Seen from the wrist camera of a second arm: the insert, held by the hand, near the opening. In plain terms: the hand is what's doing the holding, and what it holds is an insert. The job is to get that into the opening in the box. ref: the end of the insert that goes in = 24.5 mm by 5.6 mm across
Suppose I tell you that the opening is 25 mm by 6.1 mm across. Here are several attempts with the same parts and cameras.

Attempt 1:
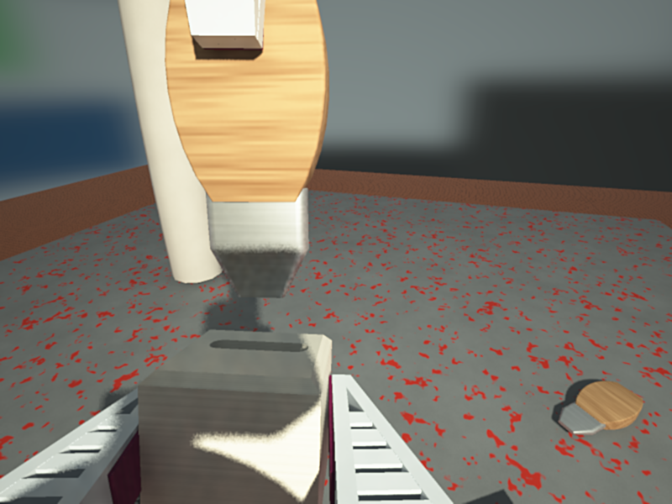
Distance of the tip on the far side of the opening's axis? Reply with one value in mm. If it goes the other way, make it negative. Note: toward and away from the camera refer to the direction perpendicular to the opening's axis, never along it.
1.9
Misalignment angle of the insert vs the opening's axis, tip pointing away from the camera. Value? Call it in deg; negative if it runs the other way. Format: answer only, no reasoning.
7
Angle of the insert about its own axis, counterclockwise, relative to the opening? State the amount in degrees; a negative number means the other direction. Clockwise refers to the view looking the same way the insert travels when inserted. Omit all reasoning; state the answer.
0

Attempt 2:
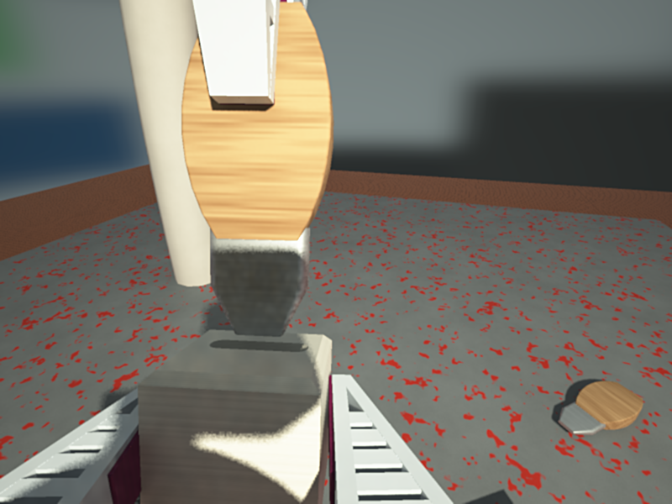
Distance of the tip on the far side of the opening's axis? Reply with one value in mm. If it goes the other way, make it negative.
0.0
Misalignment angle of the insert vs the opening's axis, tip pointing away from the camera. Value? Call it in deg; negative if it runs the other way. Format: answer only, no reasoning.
0
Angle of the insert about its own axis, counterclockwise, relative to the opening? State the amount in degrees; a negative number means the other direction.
0
